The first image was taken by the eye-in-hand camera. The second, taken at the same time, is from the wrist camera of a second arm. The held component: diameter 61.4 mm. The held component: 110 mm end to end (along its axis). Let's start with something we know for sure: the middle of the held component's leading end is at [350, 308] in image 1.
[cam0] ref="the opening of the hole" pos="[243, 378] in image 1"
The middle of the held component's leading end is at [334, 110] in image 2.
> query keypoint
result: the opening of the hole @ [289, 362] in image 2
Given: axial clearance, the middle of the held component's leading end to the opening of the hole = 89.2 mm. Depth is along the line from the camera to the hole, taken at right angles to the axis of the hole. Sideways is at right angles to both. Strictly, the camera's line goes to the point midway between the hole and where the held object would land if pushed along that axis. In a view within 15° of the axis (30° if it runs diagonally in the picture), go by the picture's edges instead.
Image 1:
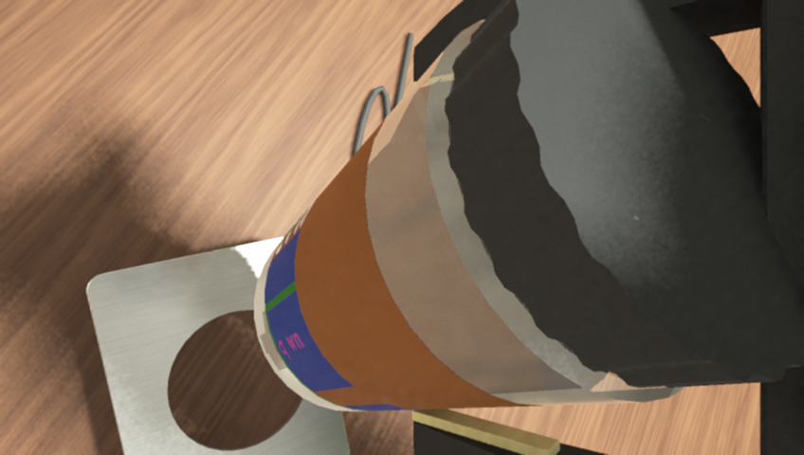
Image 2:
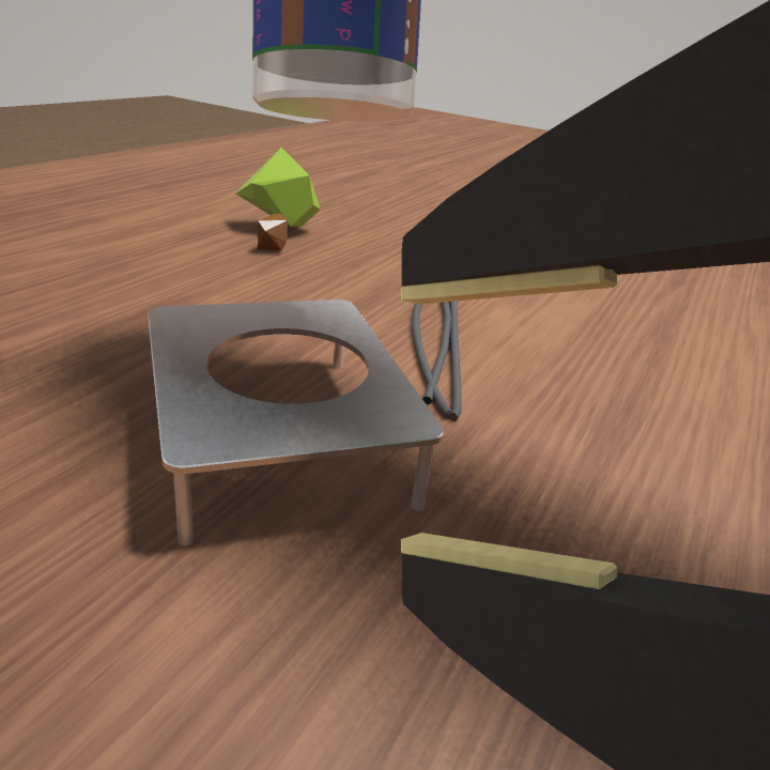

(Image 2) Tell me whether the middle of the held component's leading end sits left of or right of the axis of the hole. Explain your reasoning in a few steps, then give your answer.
Leading end at [334, 110], hole at [289, 362]
Gap along the axis ≈ 89.2 mm
Pushed straight in, it lands at [321, 323]
Its miss has a component of 30.8 px right
Scale that way ≈ 2.4 px/mm
Offset = 30.8 / 2.4 = 12.8 mm
Answer: right
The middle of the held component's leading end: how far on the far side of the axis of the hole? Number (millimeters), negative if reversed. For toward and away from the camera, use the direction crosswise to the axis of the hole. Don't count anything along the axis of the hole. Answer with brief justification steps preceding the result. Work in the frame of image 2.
Image 2: leading end at [334, 110], hole at [289, 362]
Image 1: leading end at [350, 308], hole at [243, 378]
Let g be the gap along the axis, d the offset away from image 2's camera, and s the offset to the right in image 2
s ≈ 12.9 mm
In image 2 it looks 96.8 mm out along the axis: 0.88 g + 0.47 d - 0.01 s = 96.8
In image 1 it looks 8.8 mm out along the axis: 0.3 g - 0.69 d + 0.66 s = 8.8
Solving: g = 89.6 mm, d = 38.5 mm
Answer: 38.5
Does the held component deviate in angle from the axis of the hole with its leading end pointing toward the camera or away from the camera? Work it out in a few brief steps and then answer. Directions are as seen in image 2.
If it were straight, the held component would be seen about 82° from end-on
It's seen about 98° from end-on
Its rear end leans 98 - 82 = 16° away from the camera, so its leading end points toward the camera
Answer: toward
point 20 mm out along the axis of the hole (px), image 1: [253, 388]
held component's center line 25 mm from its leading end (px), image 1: [386, 290]
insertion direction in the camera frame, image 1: [-0.51, 0.07, 0.86]
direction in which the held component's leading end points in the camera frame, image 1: [-0.48, 0.33, 0.81]
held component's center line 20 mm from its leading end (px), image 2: [336, 53]
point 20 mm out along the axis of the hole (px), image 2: [290, 315]
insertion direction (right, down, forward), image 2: [-0.10, 0.87, 0.49]
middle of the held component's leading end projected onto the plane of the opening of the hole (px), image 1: [274, 293]
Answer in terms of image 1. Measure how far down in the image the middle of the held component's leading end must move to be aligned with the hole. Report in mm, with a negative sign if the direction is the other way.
40.1
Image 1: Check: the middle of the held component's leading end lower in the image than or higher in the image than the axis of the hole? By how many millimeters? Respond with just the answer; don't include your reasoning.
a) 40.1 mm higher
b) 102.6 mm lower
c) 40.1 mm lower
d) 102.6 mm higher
a
